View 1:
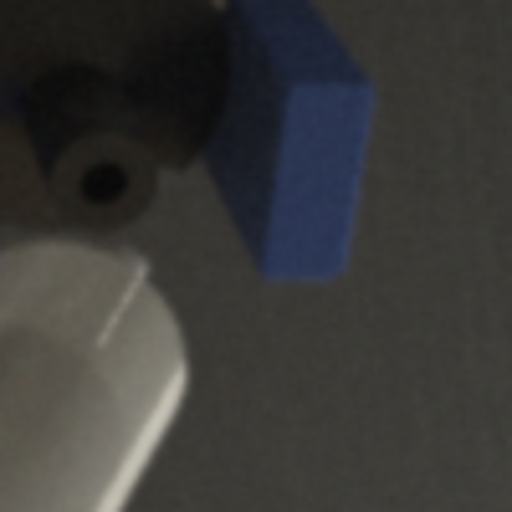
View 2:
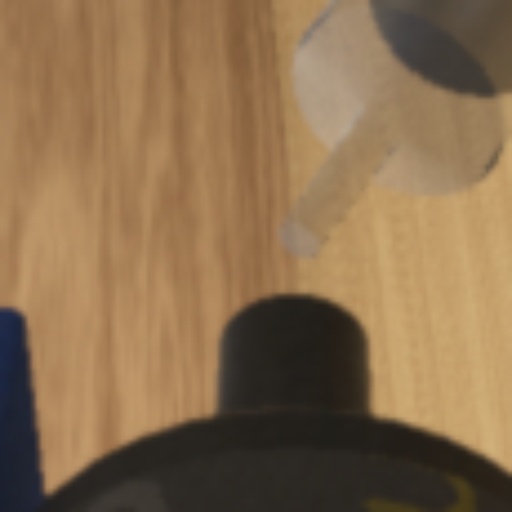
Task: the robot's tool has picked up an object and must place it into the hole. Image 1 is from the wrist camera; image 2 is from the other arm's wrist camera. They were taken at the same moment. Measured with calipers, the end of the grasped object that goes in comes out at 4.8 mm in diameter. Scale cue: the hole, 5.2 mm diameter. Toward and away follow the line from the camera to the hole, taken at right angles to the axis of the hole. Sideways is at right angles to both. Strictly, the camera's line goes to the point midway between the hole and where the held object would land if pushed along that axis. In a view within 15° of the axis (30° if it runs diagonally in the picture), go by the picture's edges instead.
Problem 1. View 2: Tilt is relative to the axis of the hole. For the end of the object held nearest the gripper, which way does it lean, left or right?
right
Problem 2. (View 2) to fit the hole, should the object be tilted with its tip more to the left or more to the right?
right
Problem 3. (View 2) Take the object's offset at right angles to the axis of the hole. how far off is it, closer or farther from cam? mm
farther, 1.5 mm
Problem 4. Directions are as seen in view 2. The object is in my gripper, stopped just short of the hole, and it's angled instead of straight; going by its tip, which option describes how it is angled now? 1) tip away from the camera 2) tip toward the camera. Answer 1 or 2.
1
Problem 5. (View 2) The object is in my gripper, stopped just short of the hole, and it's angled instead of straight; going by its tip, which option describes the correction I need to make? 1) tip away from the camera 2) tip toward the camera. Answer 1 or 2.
2
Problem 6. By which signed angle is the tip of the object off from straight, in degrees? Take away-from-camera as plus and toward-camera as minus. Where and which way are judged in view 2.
+4°
